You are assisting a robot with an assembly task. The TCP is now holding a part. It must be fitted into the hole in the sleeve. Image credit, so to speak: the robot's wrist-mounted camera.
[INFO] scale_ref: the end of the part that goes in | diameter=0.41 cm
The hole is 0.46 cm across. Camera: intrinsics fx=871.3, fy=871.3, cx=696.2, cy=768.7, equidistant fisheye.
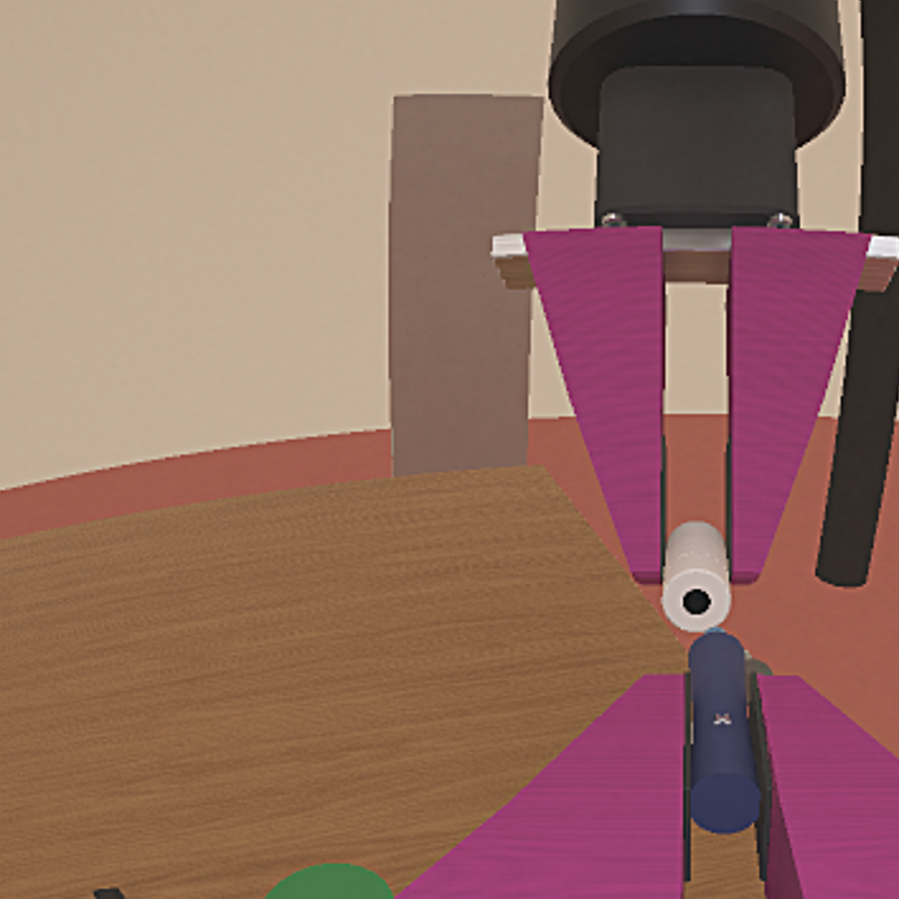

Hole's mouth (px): (696, 602)
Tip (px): (715, 636)
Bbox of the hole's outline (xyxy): [683, 590, 709, 613]
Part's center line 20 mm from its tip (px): (718, 692)
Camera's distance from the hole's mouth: 15.7 cm
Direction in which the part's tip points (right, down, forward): [-0.01, -0.55, 0.83]
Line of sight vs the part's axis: 24.8°
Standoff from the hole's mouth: 10.1 mm
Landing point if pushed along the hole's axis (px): (713, 613)
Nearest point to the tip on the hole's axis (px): (696, 625)
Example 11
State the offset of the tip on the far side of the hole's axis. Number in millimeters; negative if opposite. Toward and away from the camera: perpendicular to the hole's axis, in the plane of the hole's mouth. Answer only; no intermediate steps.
2.3
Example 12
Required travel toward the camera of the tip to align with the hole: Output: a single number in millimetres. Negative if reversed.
2.3
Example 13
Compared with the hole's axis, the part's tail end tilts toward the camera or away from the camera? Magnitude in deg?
0.1° toward
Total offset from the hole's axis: 3.8 mm
